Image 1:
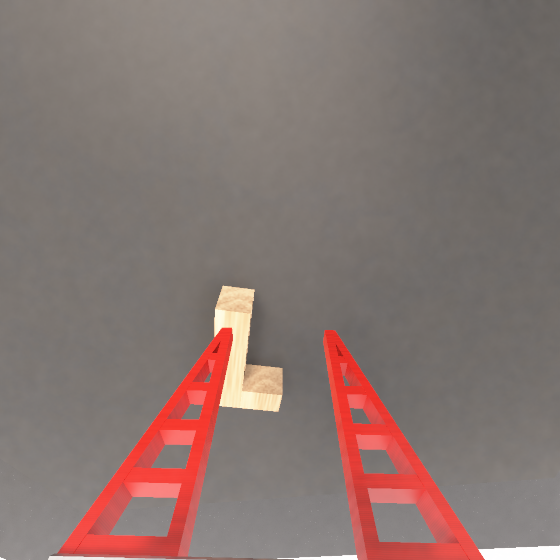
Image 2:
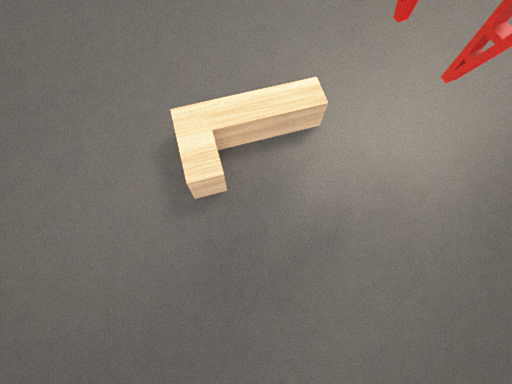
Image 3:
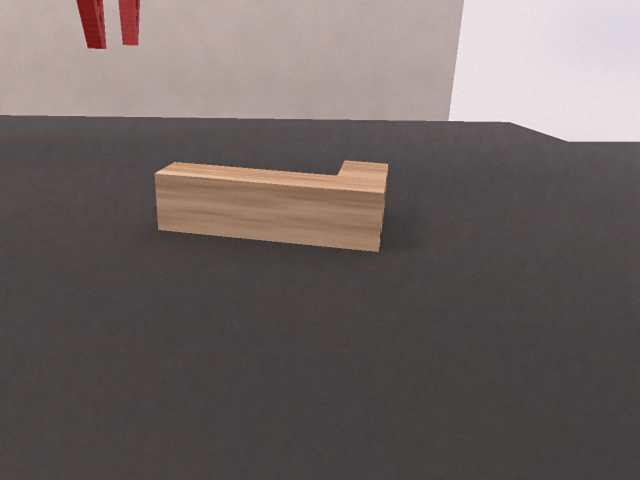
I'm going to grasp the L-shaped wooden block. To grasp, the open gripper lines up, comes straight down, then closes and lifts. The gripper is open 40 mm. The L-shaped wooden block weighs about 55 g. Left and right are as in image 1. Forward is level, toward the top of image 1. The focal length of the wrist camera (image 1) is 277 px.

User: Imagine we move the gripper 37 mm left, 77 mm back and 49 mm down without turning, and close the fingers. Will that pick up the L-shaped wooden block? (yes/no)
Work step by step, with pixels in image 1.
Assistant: Open fingertips: [203, 363] and [257, 365]
Their height above the table: 32 mm
Way in: clear.
Between the pads: nothing. They close 4 mm short of it.
Answer: no
